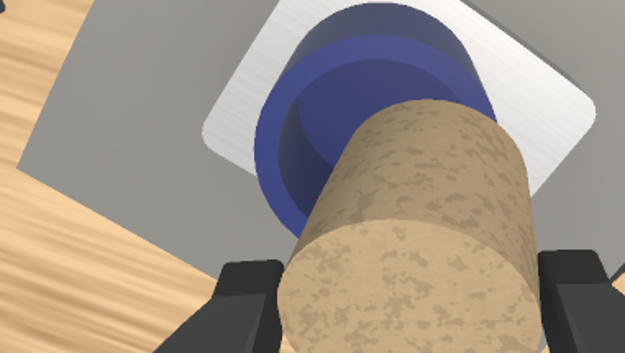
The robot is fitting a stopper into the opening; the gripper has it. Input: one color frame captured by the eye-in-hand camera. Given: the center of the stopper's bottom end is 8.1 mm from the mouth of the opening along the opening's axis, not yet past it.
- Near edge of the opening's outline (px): (372, 59)
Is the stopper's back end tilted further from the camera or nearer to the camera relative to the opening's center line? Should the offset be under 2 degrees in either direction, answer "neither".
Further
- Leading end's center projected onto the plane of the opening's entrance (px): (431, 161)
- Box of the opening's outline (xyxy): [278, 59, 477, 245]
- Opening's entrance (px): (377, 156)
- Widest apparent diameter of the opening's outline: 199 px
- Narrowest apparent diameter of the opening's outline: 185 px
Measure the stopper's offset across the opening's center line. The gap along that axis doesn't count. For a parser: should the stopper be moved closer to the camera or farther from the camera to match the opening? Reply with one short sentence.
It should be moved closer to the camera.
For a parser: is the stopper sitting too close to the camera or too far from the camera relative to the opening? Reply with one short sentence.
It is too far from the camera.
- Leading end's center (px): (434, 180)
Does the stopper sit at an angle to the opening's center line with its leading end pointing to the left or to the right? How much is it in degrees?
9 degrees right
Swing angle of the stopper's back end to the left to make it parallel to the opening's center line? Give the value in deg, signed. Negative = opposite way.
-9
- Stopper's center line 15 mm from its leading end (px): (421, 246)
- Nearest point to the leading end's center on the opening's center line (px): (376, 174)
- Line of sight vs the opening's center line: 19 degrees
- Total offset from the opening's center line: 8.2 mm
